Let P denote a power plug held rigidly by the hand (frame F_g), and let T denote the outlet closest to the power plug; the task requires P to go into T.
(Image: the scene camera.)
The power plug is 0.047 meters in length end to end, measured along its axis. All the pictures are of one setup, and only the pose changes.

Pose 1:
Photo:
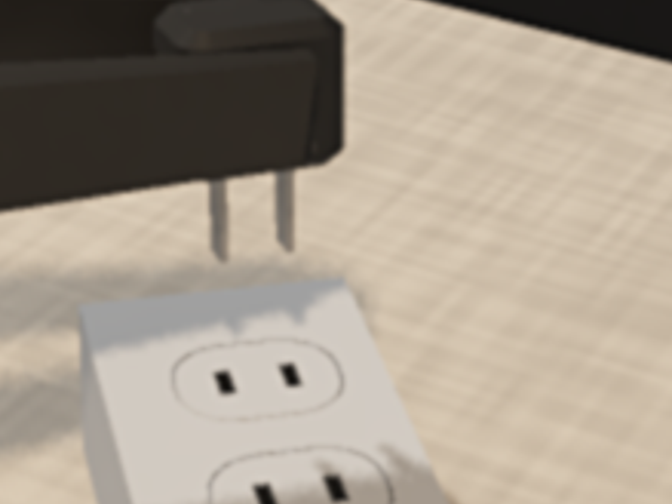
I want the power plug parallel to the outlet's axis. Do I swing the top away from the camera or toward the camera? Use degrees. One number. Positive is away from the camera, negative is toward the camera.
-6

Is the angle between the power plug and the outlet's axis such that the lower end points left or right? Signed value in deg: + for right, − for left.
+1

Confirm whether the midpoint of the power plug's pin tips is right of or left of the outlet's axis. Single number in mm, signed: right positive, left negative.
-1.4

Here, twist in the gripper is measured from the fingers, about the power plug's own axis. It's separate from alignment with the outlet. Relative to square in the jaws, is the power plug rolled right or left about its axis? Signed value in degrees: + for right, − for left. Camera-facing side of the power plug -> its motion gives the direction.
0
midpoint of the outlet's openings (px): [257, 378]
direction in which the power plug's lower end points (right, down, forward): [-0.03, 0.92, 0.39]
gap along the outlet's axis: 29.0 mm

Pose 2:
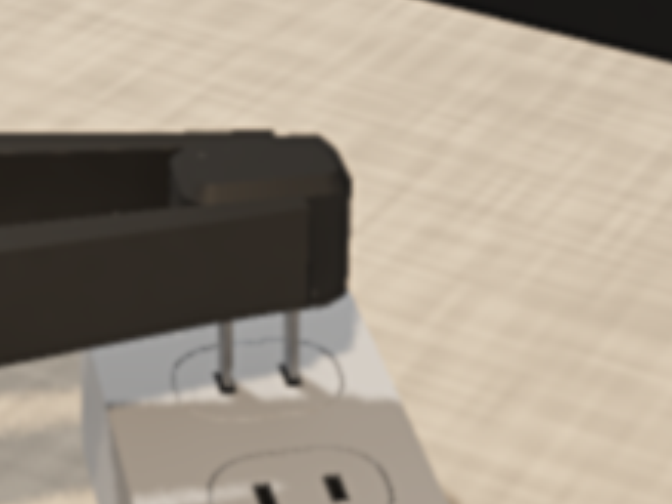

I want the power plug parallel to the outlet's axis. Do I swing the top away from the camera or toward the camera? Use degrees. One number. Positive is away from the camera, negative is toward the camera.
0

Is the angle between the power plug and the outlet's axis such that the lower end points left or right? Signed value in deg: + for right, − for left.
0

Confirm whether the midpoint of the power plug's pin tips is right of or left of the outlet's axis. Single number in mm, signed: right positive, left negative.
0.0

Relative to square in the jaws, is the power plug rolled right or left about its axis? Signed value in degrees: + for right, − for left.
0
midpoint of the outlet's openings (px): [257, 378]
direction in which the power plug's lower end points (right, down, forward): [-0.06, 0.88, 0.48]
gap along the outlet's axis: 0.8 mm

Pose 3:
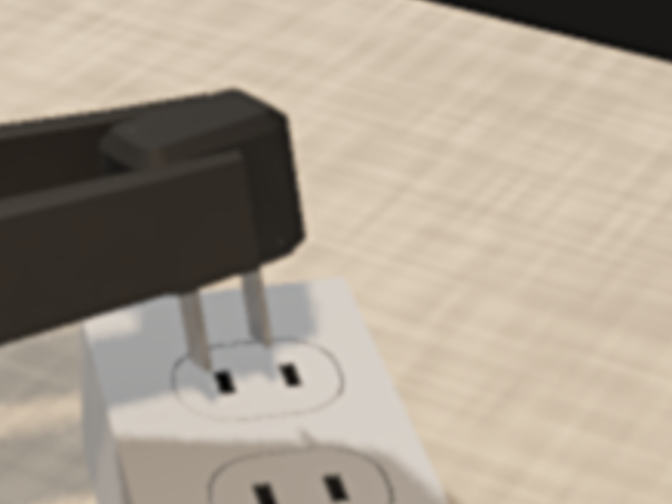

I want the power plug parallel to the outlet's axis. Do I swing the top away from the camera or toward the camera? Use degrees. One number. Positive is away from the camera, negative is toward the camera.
-6

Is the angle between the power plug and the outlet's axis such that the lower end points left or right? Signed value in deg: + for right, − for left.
+9

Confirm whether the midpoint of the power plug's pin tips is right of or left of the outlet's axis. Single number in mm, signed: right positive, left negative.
-4.9

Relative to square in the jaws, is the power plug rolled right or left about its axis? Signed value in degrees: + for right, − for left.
+18
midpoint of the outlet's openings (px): [257, 378]
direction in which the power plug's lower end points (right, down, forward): [0.11, 0.92, 0.39]
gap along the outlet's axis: 12.8 mm

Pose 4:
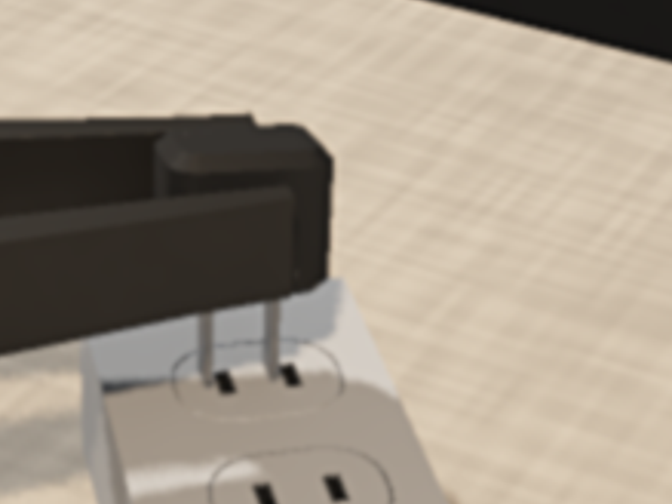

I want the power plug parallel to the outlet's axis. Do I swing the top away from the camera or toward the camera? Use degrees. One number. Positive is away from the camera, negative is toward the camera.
-10

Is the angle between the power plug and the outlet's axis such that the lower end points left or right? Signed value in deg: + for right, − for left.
-1

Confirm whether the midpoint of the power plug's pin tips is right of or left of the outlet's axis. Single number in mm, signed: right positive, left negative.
-3.9

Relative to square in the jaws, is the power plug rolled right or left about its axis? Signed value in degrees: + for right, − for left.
0
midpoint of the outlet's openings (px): [257, 378]
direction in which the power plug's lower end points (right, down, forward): [-0.06, 0.95, 0.31]
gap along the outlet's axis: 1.0 mm

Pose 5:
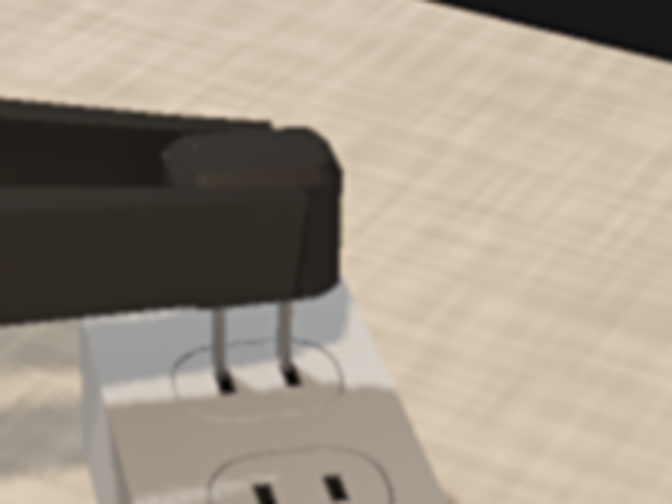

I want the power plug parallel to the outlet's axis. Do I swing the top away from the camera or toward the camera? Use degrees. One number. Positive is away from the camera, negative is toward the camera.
-1

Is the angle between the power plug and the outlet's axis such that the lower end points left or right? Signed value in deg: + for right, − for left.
0

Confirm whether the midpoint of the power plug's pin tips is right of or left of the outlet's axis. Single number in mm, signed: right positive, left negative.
-1.3

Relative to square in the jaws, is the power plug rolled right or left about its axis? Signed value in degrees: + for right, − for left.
0
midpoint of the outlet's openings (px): [257, 378]
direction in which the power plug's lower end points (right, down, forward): [-0.05, 0.89, 0.46]
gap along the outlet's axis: 0.2 mm

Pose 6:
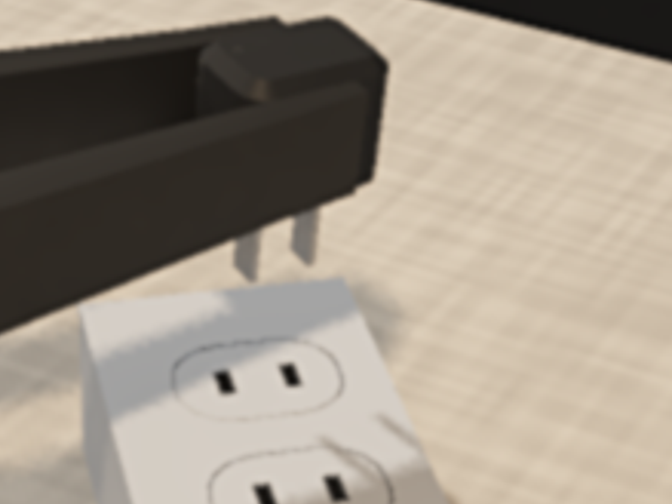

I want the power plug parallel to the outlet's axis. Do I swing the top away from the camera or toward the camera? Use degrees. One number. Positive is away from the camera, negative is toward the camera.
+3

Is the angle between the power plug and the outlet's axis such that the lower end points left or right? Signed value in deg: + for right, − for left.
-4

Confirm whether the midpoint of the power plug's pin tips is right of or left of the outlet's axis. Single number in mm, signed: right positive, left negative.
+2.5

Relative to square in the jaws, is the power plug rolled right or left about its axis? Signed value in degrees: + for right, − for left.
0
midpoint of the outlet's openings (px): [257, 378]
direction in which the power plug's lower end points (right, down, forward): [-0.13, 0.85, 0.51]
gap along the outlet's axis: 23.3 mm

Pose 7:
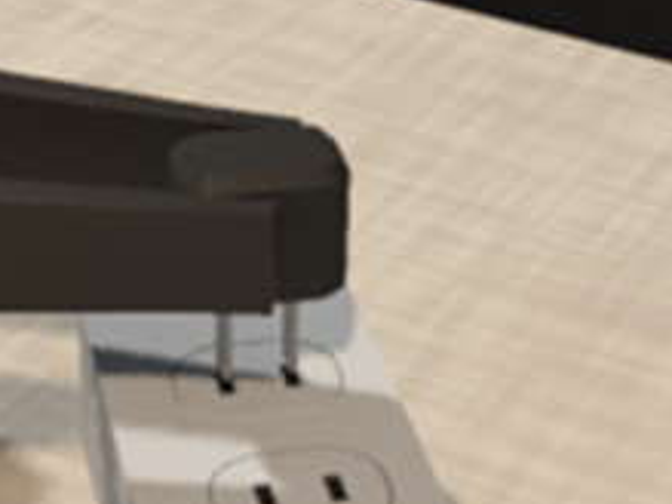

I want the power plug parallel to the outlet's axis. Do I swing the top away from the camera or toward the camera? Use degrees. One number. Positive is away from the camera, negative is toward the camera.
0

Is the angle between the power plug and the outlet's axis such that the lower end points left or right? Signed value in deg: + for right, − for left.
0

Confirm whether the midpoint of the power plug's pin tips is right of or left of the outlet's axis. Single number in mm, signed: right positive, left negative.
-0.3

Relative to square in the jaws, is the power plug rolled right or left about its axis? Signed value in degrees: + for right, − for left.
+21
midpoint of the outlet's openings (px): [257, 378]
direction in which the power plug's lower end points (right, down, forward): [-0.06, 0.88, 0.48]
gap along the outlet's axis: 2.4 mm

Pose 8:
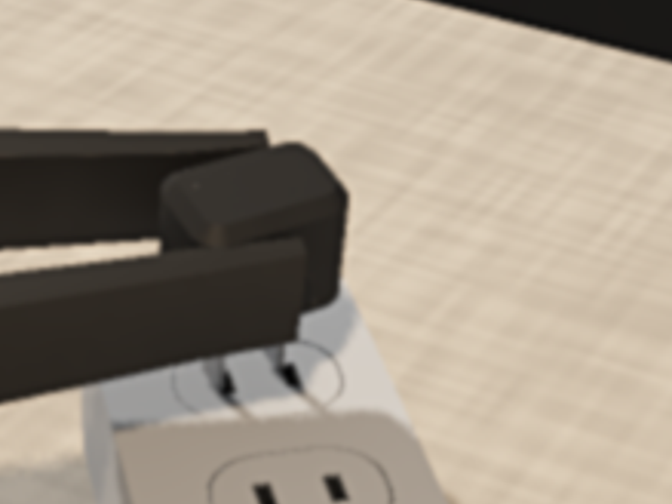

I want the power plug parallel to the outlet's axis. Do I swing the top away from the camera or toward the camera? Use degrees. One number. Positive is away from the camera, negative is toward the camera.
+11

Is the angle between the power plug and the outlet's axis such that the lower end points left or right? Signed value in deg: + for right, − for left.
-3

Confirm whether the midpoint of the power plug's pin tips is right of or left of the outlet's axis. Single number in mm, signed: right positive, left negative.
-2.9

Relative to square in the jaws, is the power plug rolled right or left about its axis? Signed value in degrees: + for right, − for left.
+16
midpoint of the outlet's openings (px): [257, 378]
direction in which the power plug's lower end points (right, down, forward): [-0.12, 0.77, 0.63]
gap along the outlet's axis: 1.5 mm
